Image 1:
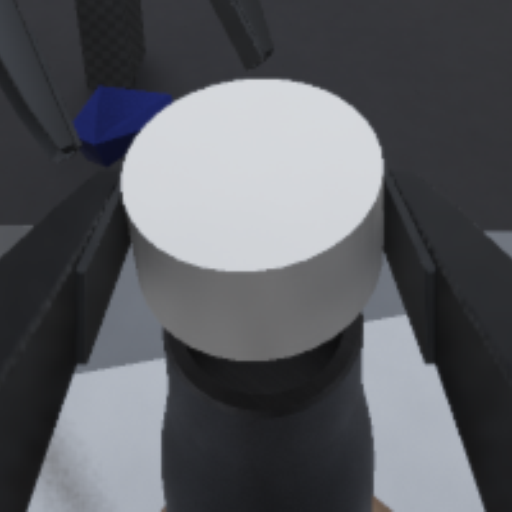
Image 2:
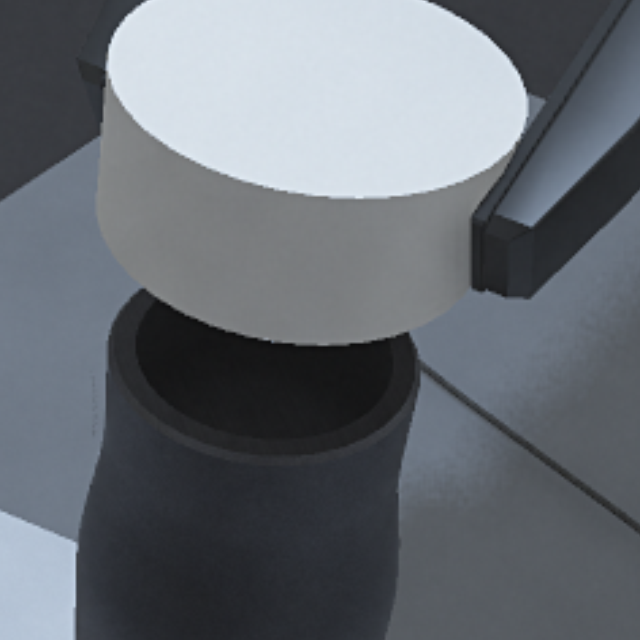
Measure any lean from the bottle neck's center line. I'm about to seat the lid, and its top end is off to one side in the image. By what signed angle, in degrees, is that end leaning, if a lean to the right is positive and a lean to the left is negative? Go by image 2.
2.5°
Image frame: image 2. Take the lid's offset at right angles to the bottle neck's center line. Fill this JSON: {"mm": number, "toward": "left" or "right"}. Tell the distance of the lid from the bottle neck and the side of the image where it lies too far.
{"mm": 0.8, "toward": "right"}
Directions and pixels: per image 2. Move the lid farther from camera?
No
